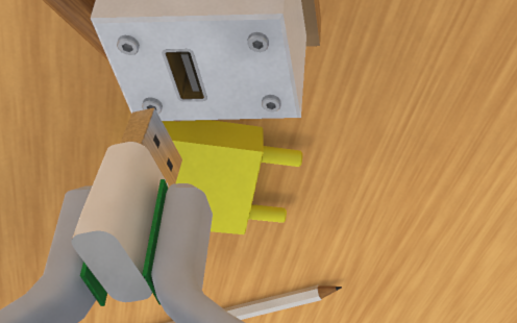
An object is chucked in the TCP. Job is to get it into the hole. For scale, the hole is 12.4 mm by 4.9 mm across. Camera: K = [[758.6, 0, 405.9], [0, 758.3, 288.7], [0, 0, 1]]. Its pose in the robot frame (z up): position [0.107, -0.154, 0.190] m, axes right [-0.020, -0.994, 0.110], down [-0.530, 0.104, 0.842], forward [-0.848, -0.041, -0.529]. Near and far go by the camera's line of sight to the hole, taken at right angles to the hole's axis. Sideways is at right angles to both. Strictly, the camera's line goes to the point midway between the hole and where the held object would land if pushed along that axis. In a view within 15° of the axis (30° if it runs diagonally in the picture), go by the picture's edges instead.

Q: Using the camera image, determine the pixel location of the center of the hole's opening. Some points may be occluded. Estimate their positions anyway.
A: [185, 76]

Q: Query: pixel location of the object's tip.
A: [158, 136]

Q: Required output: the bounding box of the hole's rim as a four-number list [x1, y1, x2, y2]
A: [164, 51, 204, 99]

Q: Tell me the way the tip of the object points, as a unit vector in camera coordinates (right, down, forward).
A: [-0.02, -0.73, 0.68]

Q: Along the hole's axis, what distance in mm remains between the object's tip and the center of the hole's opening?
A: 20 mm

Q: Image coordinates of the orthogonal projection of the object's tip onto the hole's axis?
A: [171, 150]

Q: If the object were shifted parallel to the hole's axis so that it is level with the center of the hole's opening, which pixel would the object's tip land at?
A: [173, 61]

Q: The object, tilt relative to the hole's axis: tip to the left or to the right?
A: right

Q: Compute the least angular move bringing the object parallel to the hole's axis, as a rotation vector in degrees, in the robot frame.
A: [0, -11, 1]

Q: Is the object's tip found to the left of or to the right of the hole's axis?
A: left

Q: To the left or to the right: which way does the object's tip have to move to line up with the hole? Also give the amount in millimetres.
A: right, 3 mm

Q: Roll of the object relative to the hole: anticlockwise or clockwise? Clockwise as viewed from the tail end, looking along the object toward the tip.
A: anticlockwise

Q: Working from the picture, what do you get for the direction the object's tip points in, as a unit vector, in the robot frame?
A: [-0.19, -0.09, -0.98]

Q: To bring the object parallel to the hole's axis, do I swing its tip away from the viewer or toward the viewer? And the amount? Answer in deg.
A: toward, 10°

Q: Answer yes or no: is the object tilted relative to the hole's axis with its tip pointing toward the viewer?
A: no

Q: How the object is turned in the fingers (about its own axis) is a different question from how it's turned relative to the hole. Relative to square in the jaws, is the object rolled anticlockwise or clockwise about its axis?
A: anticlockwise

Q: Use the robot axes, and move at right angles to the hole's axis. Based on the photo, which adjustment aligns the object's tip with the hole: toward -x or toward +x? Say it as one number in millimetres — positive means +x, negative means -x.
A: -4

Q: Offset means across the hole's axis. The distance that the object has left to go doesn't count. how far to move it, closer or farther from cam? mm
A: farther, 3 mm

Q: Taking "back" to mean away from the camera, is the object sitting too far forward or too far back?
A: too far forward

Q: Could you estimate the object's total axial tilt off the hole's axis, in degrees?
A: 11°
